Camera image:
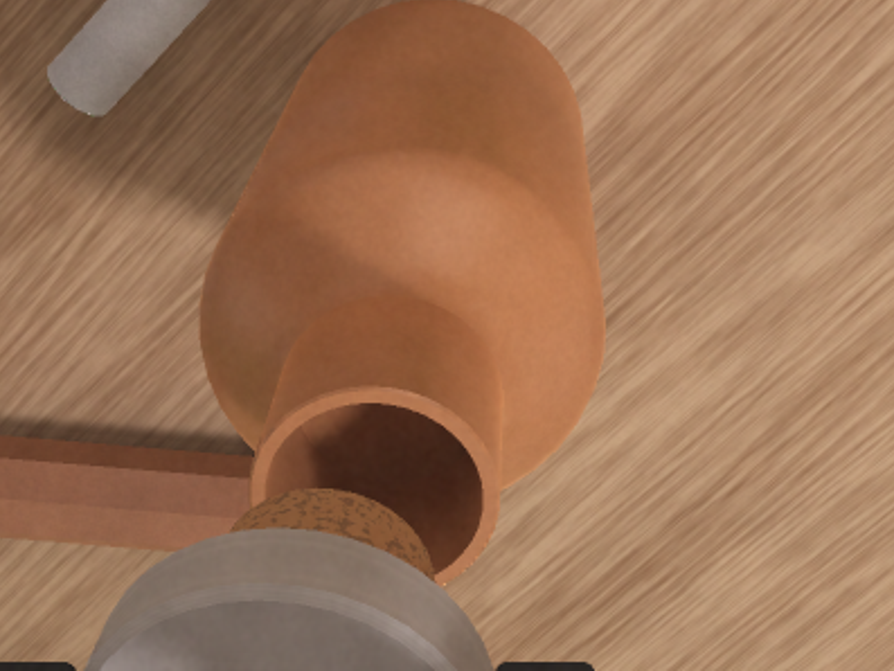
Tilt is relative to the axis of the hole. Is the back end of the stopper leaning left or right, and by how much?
Left, 2°
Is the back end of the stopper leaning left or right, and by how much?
Left, 2°
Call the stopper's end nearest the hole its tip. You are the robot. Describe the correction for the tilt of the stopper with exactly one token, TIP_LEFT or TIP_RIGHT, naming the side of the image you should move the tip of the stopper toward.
TIP_LEFT
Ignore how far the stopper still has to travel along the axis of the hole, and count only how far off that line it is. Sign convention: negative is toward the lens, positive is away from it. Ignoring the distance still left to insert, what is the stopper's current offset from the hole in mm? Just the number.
-9
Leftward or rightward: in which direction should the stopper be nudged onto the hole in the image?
Rightward
